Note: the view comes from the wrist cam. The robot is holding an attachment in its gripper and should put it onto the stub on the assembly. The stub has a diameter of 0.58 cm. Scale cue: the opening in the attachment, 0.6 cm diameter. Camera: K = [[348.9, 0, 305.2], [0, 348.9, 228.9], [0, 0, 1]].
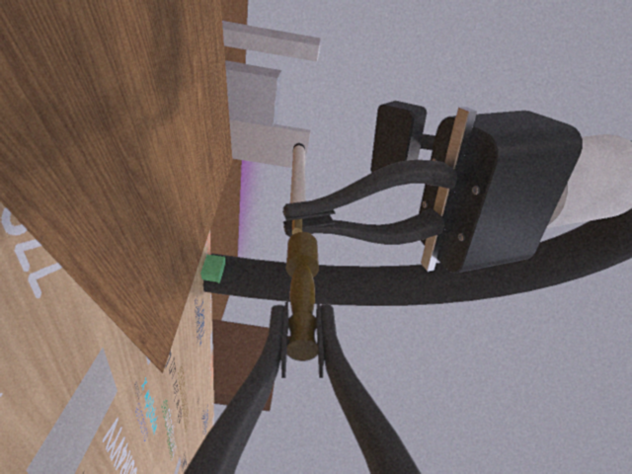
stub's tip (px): (297, 232)
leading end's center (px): (302, 243)
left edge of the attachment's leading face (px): (287, 243)
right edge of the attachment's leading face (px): (317, 244)
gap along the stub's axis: 11.5 mm
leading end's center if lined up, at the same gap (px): (296, 244)
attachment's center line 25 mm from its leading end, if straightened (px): (302, 274)
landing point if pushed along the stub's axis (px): (302, 232)
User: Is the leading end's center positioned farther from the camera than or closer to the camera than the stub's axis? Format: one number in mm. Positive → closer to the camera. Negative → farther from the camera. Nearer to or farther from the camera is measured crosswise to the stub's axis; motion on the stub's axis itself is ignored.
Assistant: +0.2
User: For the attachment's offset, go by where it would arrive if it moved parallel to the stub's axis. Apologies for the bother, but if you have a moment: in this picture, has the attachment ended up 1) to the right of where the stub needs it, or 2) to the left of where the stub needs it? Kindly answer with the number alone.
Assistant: 1
